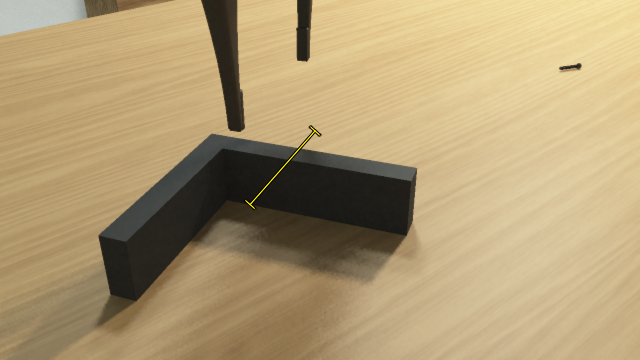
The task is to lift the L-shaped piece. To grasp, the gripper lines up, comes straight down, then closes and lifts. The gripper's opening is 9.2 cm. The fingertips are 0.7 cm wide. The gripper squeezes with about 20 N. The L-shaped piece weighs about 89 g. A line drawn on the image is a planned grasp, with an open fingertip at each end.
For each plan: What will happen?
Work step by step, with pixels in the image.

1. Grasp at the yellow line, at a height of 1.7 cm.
Open fingertips: (250, 204) and (315, 130)
Way in: clear.
The fingers overlap it by 1.7 cm from their tips.
Width at the pads: 1.3 cm
Once gripped, the pads press on it head-on.
Weight: about 89 g
Center of mass: (249, 196), 2.4 cm horizontally from the middle of where it's gripped
The pads can hold that.
Answer: It's held firmly, and lifts cleanly.
